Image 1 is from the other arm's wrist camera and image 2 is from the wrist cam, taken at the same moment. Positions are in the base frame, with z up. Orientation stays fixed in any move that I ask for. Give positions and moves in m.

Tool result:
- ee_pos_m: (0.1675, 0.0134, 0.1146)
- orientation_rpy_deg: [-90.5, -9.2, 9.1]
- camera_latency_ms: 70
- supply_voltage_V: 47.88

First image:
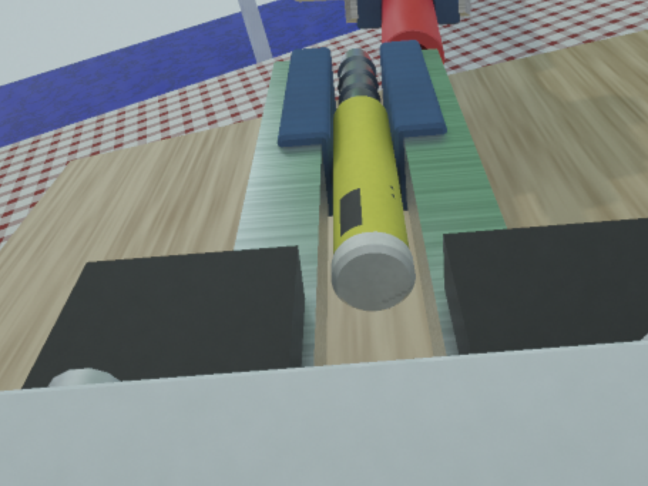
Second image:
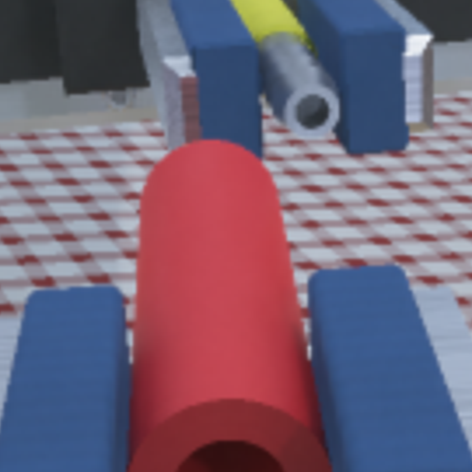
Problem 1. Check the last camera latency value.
70 ms
